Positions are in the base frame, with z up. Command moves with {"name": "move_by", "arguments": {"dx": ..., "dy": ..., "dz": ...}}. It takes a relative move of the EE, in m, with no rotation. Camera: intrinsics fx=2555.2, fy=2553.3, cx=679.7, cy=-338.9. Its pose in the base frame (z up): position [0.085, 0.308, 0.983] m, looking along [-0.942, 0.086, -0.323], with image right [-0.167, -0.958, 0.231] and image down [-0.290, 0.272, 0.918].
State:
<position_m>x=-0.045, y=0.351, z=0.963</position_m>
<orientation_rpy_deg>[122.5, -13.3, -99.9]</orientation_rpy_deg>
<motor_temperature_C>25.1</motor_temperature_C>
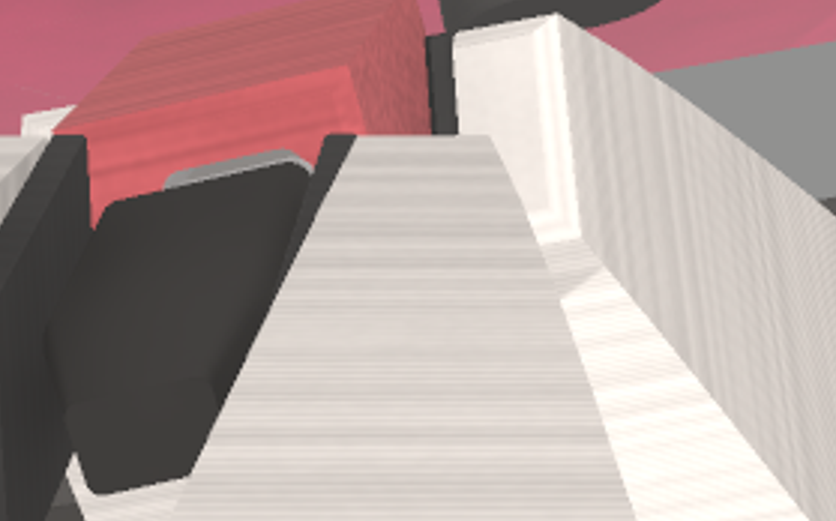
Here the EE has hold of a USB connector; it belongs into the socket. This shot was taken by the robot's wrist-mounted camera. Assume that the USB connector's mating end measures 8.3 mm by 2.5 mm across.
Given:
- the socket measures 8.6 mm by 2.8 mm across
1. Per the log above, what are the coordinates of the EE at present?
x=-0.045, y=0.351, z=0.963
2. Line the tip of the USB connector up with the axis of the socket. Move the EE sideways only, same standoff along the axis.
{"name": "move_by", "arguments": {"dx": 0.000, "dy": 0.002, "dz": 0.000}}
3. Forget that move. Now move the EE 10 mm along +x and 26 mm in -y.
{"name": "move_by", "arguments": {"dx": 0.010, "dy": -0.026, "dz": 0.000}}
